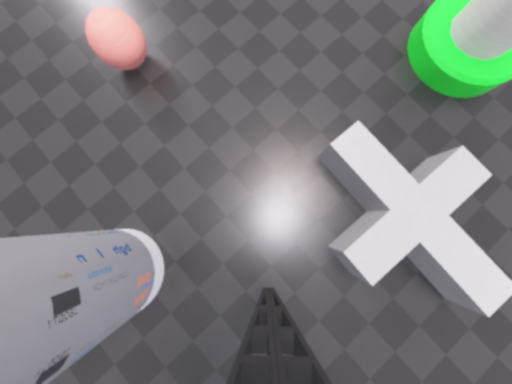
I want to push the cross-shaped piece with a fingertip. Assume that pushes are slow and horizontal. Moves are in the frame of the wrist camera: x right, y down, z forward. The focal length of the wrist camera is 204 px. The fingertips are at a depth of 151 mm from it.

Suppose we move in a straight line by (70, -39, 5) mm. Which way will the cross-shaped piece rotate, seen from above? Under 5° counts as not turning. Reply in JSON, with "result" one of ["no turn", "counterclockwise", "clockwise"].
{"result": "no turn"}

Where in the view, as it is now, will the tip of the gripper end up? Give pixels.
(359, 240)

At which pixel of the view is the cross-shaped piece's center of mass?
(403, 213)

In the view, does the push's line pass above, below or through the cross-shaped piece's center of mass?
Through it

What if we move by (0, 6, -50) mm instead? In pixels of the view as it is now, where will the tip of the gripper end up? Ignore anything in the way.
(274, 357)
